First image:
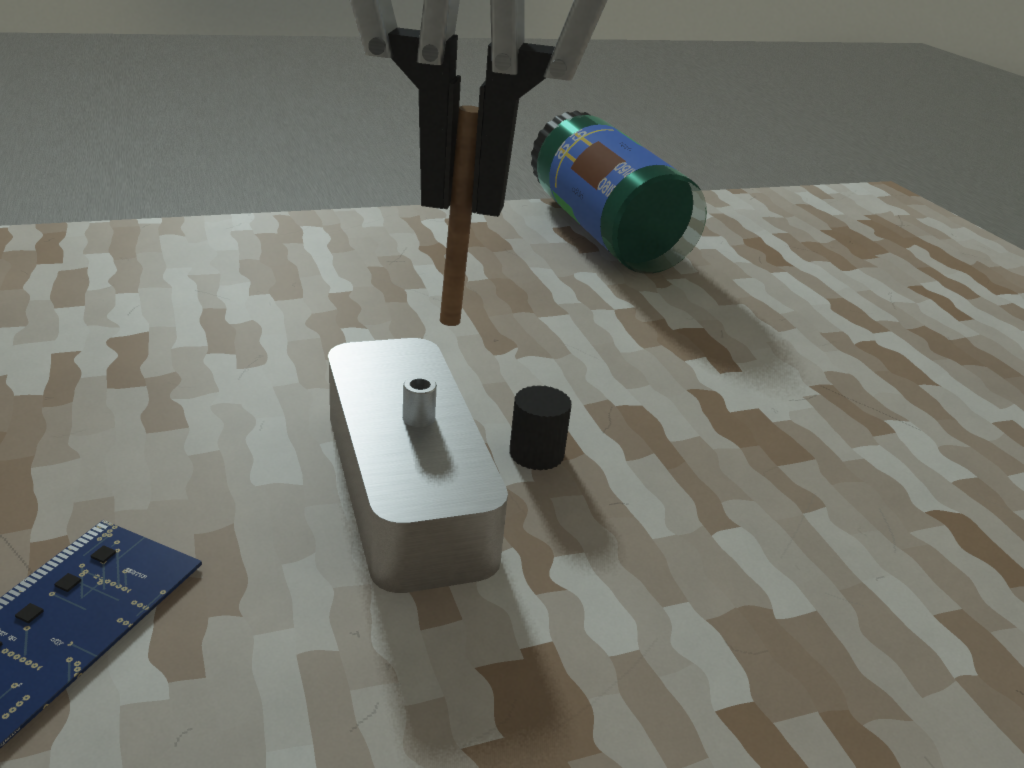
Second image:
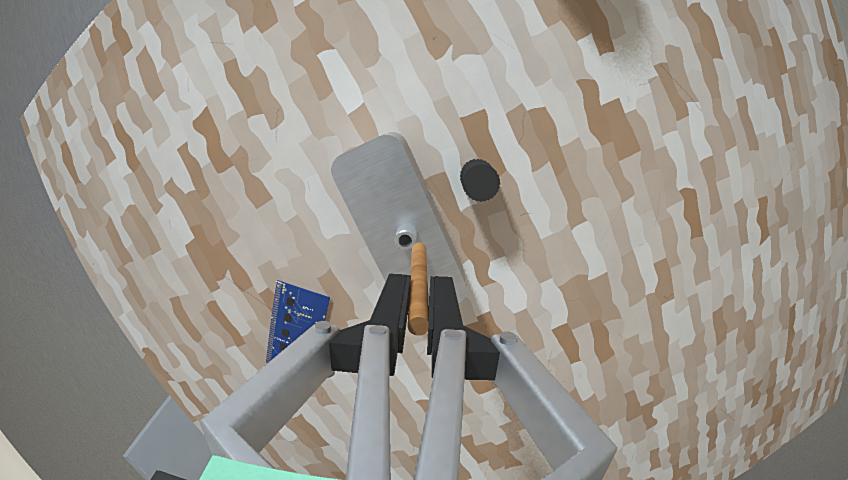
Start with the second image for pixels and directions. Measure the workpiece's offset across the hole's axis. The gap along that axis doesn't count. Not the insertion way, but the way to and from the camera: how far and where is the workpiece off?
5.2 mm too close to the camera
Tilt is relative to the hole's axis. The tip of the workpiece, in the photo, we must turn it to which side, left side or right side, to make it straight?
right
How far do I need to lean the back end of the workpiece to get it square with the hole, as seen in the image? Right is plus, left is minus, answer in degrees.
-2.1°
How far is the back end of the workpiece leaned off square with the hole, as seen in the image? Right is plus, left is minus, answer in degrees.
2.1°
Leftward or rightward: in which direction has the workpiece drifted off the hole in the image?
Rightward
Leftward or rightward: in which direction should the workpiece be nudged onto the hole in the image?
Leftward
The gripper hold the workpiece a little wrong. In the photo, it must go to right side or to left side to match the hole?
Left side
